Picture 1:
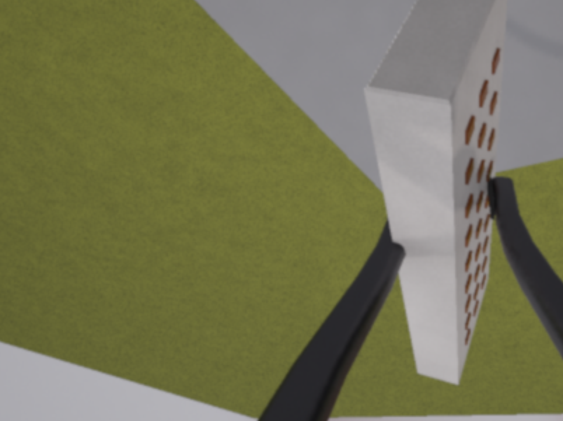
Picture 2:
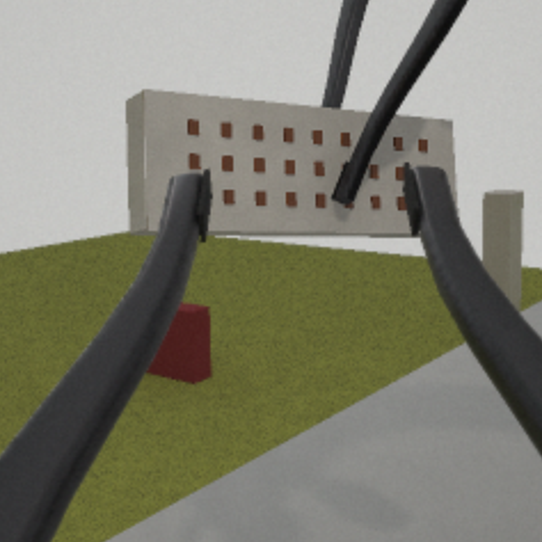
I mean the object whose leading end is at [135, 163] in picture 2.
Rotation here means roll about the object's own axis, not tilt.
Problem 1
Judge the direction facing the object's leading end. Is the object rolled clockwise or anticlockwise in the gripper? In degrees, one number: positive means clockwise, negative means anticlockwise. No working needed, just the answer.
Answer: -17.0
